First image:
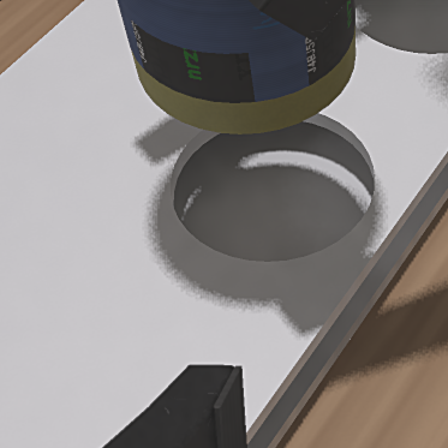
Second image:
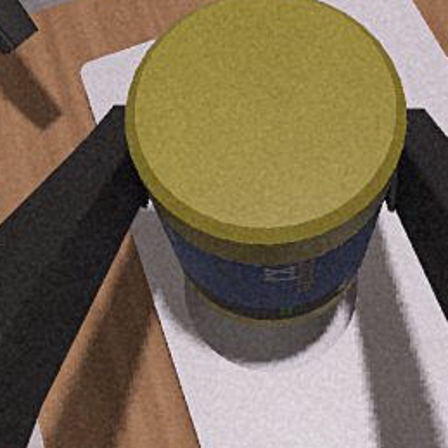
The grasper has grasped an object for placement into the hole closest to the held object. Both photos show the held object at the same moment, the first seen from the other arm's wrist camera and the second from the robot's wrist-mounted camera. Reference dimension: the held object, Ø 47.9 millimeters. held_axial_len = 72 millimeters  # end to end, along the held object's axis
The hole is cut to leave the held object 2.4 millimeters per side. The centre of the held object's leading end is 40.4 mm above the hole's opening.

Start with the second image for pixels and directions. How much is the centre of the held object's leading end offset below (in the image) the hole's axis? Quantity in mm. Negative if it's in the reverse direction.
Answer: -1.9

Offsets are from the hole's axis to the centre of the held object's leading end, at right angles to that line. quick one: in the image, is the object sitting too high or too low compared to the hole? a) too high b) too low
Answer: a

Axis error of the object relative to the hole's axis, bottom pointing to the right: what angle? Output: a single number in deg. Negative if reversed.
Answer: 0
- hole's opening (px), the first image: (273, 179)
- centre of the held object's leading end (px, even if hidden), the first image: (248, 61)
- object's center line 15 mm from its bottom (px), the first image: (240, 5)
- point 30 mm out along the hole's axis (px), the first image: (261, 93)
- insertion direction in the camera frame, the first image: [-0.03, 0.53, 0.85]
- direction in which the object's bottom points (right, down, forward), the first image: [-0.04, 0.53, 0.85]
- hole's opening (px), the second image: (270, 278)
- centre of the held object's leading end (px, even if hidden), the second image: (270, 231)
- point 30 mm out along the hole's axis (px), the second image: (269, 250)
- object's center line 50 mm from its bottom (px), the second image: (267, 153)
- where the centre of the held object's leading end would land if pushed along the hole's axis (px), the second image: (271, 272)
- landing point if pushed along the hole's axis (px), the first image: (266, 182)
